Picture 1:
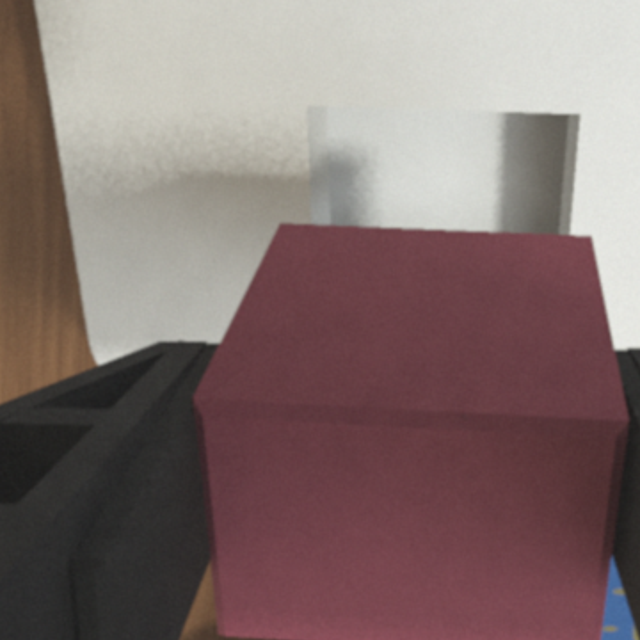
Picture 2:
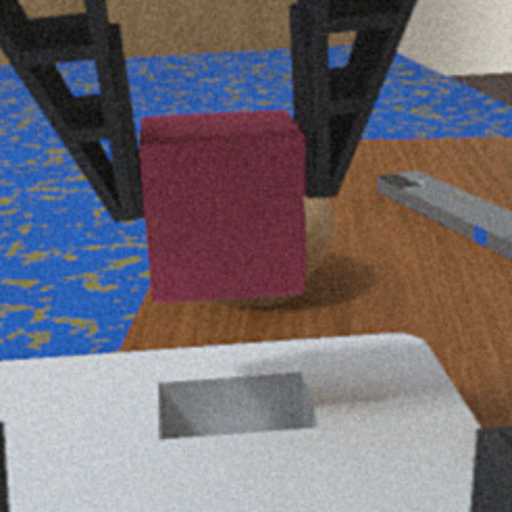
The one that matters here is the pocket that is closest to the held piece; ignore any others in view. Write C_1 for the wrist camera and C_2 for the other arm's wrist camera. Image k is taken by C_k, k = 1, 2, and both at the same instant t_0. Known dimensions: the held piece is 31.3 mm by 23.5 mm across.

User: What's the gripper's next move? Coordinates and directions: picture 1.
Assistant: It's lined up and straight, so push it straight in.
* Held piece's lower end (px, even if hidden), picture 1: (432, 326)
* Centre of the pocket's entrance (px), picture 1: (440, 208)
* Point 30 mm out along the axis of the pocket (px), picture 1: (426, 318)
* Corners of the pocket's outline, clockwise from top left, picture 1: (306, 105), (580, 114), (564, 303), (314, 292)
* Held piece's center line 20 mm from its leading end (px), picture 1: (418, 439)
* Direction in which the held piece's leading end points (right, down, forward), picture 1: [0.08, -0.44, 0.89]
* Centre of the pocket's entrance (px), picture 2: (234, 403)
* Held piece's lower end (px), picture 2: (225, 280)
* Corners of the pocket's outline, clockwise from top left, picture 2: (157, 382), (301, 371), (320, 427), (158, 440)
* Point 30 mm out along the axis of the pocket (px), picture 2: (228, 280)
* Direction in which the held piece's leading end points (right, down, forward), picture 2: [0.03, 0.90, 0.43]
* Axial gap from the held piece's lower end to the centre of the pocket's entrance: 30 mm
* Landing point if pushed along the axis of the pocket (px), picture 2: (231, 401)
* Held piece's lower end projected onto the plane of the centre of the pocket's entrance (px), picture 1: (445, 216)
